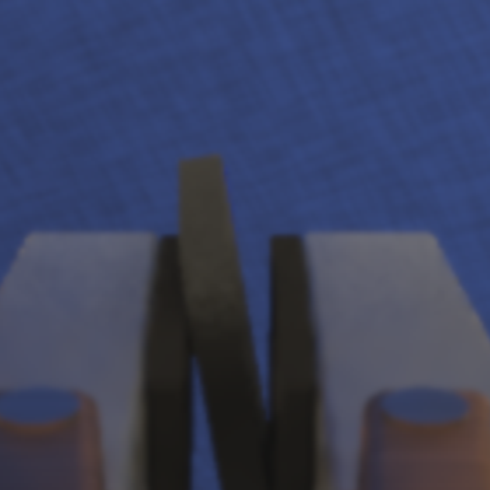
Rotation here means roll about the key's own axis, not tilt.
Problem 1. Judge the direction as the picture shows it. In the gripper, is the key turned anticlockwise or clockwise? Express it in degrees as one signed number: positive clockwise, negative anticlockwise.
-9
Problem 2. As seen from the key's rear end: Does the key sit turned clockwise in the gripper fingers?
No
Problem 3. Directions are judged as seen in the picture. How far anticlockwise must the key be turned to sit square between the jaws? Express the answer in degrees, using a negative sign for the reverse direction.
-9
